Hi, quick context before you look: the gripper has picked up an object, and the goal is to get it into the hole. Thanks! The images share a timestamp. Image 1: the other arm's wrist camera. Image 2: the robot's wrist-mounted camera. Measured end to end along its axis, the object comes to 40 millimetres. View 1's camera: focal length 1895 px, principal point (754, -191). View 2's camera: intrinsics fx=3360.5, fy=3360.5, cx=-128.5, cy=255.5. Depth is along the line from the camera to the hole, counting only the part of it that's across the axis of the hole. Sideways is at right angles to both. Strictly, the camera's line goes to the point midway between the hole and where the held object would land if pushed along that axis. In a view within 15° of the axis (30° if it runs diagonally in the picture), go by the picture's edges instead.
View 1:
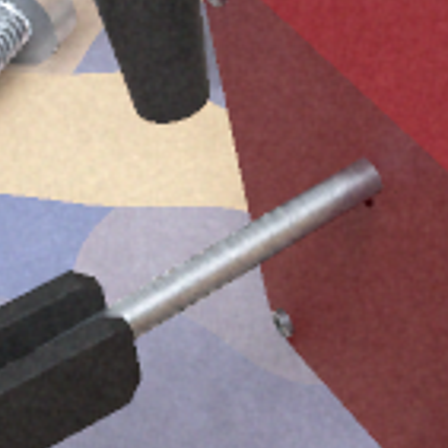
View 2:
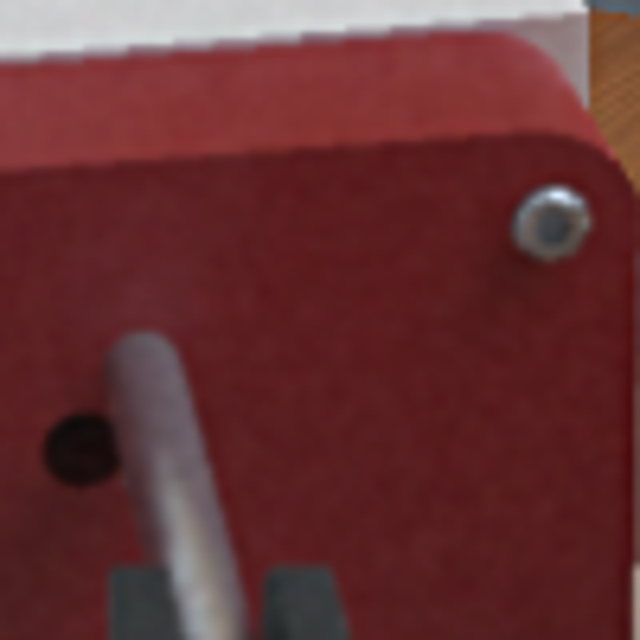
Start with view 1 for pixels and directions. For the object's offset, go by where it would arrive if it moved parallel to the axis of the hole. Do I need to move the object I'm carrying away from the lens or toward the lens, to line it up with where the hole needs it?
I need to move it away from the lens.
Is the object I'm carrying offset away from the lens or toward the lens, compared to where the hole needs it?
It's offset toward the lens.
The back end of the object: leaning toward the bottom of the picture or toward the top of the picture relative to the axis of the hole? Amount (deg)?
2° down
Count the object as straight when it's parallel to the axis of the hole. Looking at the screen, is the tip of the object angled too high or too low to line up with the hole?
Too high
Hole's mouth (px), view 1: (361, 189)
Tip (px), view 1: (371, 174)
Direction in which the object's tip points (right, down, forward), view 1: [0.73, -0.40, 0.55]
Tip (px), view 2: (141, 368)
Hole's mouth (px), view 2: (83, 450)
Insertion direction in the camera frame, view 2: [-0.02, -0.38, 0.92]
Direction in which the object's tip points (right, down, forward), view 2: [-0.03, -0.40, 0.91]
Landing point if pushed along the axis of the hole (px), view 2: (140, 366)
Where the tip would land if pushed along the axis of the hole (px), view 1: (372, 173)
